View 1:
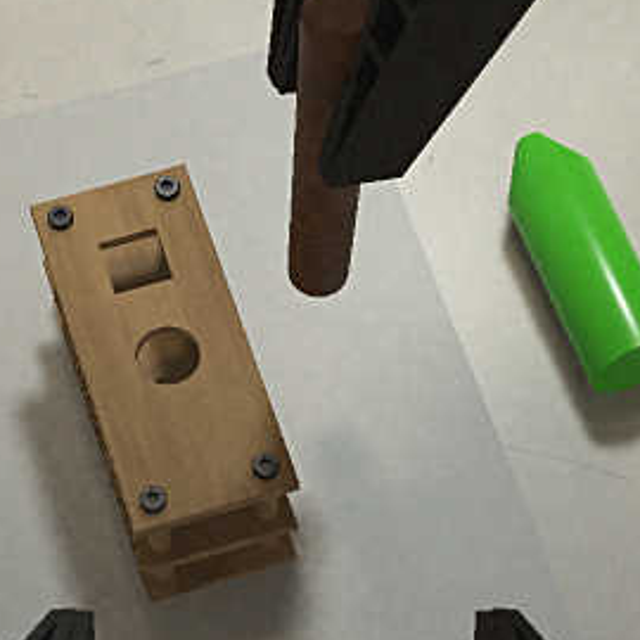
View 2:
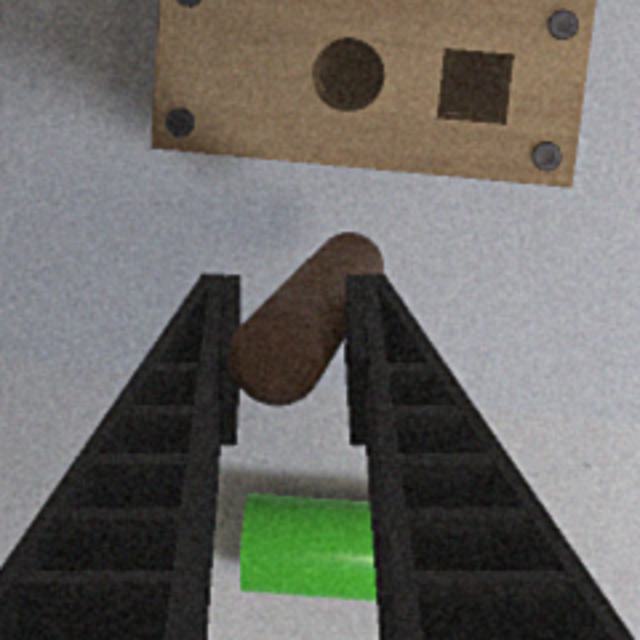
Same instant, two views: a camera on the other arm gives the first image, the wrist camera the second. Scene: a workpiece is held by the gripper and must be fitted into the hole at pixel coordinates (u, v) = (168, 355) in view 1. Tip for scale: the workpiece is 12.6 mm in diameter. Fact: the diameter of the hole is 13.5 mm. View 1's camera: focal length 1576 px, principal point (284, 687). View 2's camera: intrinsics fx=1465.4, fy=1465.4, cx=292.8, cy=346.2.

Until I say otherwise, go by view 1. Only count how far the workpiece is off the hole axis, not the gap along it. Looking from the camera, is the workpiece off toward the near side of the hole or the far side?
Far side
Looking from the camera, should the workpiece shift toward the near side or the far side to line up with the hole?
Near side
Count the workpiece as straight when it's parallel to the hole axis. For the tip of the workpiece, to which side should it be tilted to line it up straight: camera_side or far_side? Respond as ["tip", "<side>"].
["tip", "camera_side"]
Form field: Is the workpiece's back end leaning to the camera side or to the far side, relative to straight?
The back end leans 5° to the camera side.
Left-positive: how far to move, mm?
31.2 mm
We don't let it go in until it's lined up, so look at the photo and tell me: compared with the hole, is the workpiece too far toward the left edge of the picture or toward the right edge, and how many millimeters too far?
Toward the right edge, 31.2 mm
